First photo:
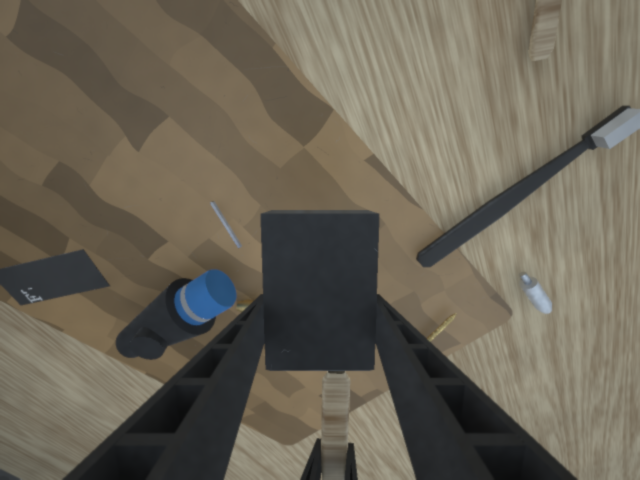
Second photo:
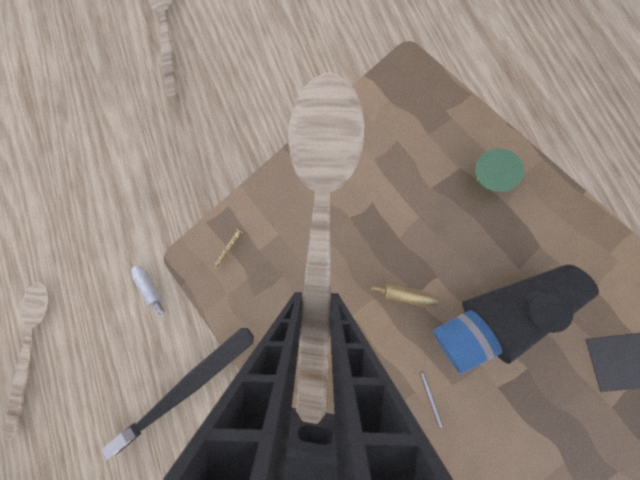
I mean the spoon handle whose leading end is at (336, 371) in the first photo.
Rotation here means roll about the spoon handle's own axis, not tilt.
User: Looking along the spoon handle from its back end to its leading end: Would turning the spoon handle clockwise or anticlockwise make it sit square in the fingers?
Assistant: Anticlockwise
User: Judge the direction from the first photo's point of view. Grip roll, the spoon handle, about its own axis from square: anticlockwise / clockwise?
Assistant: Anticlockwise
